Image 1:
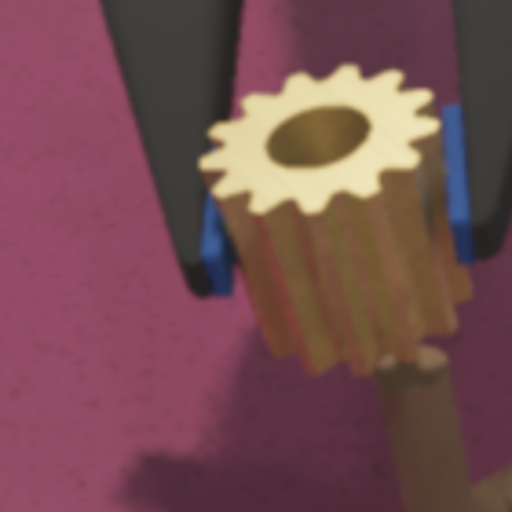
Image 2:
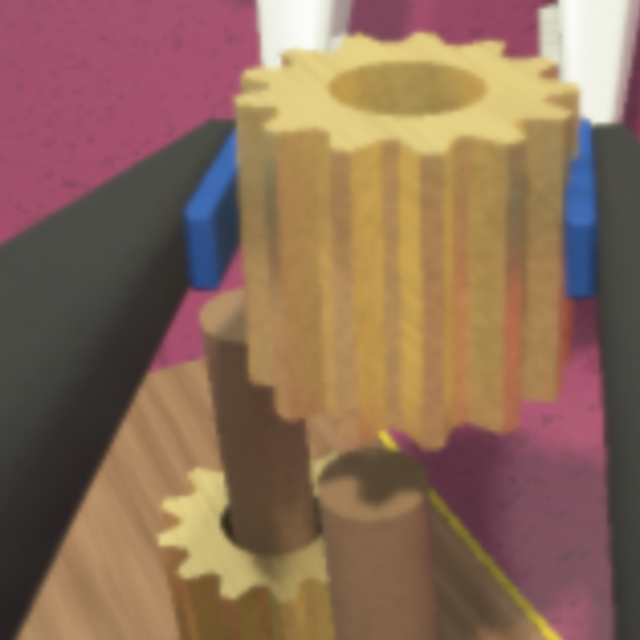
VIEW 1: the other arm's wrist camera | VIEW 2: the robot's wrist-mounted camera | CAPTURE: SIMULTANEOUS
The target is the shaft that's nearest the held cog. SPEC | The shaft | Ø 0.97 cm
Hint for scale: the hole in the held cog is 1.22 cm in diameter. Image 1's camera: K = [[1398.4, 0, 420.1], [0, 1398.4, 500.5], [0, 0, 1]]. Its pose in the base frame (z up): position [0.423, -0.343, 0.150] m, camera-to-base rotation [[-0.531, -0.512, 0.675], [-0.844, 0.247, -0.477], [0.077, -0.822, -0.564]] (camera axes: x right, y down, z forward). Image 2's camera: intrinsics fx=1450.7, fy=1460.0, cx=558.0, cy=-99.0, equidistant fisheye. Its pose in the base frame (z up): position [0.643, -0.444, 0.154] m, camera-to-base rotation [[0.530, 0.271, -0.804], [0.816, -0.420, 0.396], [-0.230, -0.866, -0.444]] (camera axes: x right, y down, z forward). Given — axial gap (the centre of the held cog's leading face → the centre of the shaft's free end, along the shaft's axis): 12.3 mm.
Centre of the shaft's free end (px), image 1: (411, 368)
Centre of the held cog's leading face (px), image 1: (364, 301)
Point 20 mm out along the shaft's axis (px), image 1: (383, 236)
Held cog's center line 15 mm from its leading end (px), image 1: (336, 202)
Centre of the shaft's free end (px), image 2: (372, 483)
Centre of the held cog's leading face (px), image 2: (409, 359)
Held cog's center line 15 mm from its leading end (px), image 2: (408, 194)
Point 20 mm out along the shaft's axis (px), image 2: (357, 292)
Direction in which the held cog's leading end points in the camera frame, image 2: [-0.03, 0.97, 0.22]
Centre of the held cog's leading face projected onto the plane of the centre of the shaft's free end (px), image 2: (416, 472)
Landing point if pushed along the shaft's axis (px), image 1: (382, 380)
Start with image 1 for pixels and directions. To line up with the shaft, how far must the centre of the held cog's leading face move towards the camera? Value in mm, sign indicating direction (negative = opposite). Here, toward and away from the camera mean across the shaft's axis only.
-1.1
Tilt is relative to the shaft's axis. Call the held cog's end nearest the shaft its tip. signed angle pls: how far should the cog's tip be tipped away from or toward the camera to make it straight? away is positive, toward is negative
-5°
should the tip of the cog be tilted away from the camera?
no
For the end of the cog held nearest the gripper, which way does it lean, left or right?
left
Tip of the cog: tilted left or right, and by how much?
Right by 2°
